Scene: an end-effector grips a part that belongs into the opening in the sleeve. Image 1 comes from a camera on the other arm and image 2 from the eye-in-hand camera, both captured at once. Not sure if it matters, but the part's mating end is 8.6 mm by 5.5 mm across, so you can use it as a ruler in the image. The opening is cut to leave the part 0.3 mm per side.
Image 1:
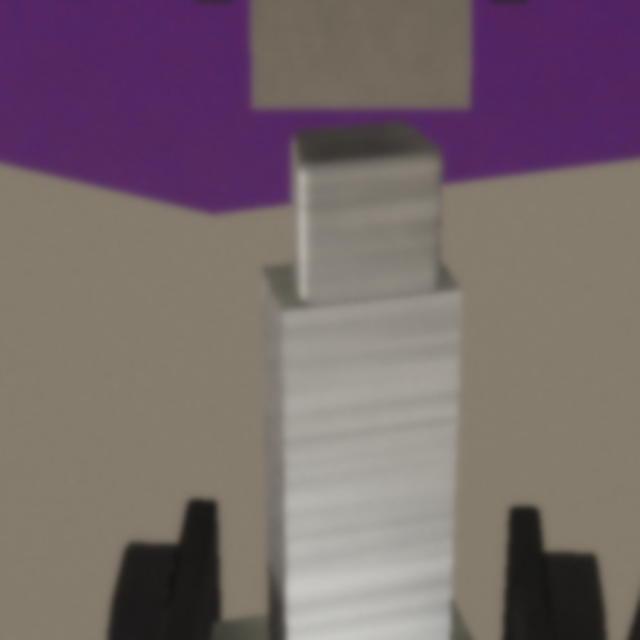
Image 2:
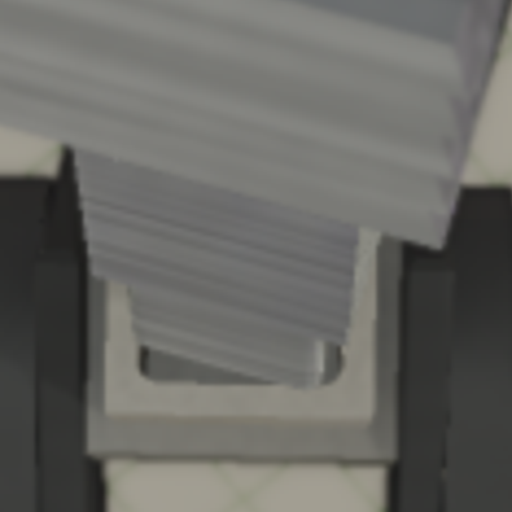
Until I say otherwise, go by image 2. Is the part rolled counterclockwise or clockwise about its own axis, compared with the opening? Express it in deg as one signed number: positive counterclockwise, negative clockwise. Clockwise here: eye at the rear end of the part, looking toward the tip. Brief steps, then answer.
Across its tip, its midline runs from (152, 289) to (327, 338)
Matched to the opening, that would run from (149, 311) to (331, 315)
So it's rolled about 15° clockwise
So: -15

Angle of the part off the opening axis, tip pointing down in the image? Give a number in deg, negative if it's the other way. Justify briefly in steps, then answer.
Tip at (240, 313)
30 mm back along its center line: (238, 37)
If it were straight, that would be at (227, 247)
The difference has a component of 213.2 px up in the image
At about 29.14 px/mm, that's 213.2 / 29.14 = 7.3 mm
Its rear end leans asin(7.3 / 30) = 14° that way, so its tip points down in the image
So: 14

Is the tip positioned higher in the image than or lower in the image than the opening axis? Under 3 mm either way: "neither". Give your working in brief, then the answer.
Tip at (240, 313), opening at (240, 316)
Gap along the axis ≈ 2.5 mm
Pushed straight in, it lands at (240, 317)
Its miss has a component of 1.7 px down in the image
Scale that way ≈ 22.34 px/mm
Offset = 1.7 / 22.34 = 0.1 mm
So: neither

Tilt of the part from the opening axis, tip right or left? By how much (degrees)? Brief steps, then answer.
Tip at (240, 313)
30 mm back along its center line: (238, 37)
If it were straight, that would be at (227, 247)
The difference has a component of 10.2 px right
At about 28.91 px/mm, that's 10.2 / 28.91 = 0.4 mm
Its rear end leans asin(0.4 / 30) = 1° that way, so its tip points left
So: left, 1°
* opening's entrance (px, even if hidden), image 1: (361, 98)
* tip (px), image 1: (361, 141)
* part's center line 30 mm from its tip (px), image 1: (358, 563)
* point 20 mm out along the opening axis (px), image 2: (233, 276)
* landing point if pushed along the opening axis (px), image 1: (361, 99)

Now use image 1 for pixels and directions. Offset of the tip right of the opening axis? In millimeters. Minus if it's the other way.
0.0
